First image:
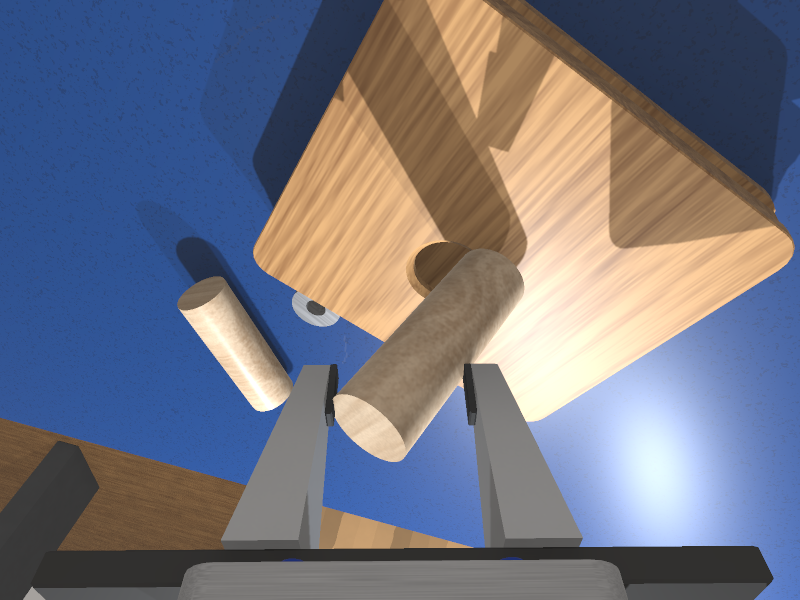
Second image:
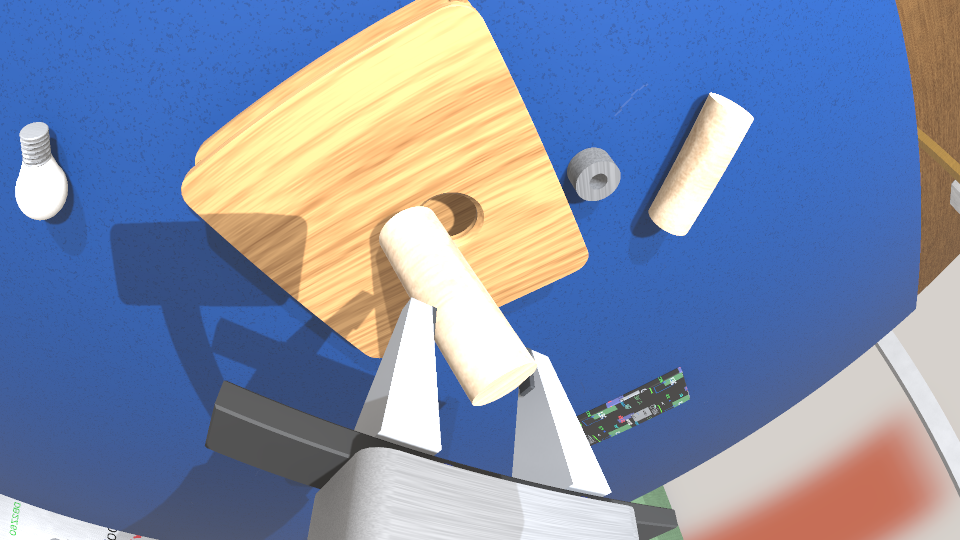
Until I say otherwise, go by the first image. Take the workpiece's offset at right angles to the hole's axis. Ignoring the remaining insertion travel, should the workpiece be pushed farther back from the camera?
Yes.
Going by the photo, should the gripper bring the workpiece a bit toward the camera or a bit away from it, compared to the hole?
A bit away from the camera, 6 mm.
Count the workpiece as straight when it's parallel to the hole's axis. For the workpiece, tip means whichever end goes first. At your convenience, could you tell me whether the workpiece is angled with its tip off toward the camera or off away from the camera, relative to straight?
Toward
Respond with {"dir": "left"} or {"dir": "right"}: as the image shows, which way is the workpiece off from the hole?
{"dir": "right"}
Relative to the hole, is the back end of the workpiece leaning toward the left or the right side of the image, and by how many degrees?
Toward the left side, 21.2 degrees
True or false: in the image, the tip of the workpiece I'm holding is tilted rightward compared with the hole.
True
